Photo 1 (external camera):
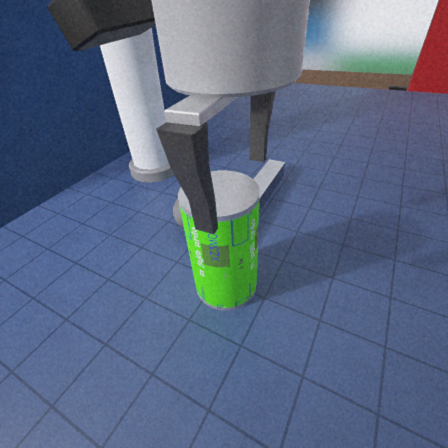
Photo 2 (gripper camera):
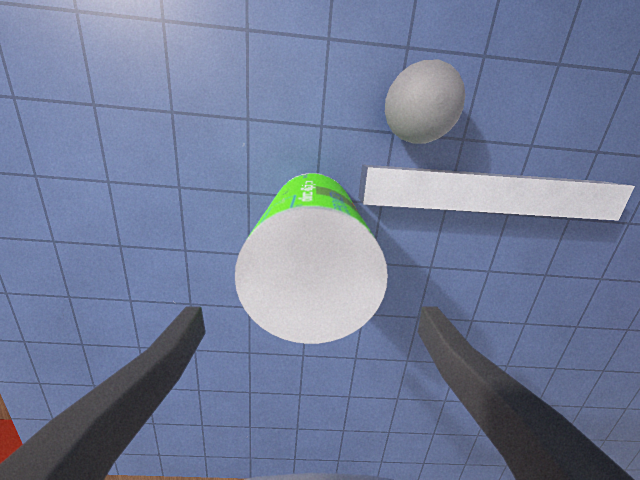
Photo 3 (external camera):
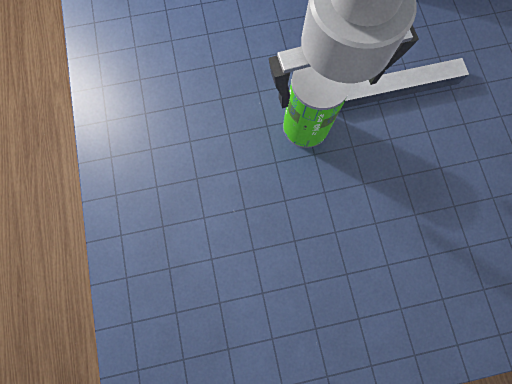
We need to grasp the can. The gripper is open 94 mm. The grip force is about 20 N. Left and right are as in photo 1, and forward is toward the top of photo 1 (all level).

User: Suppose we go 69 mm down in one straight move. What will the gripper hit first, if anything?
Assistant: Nothing
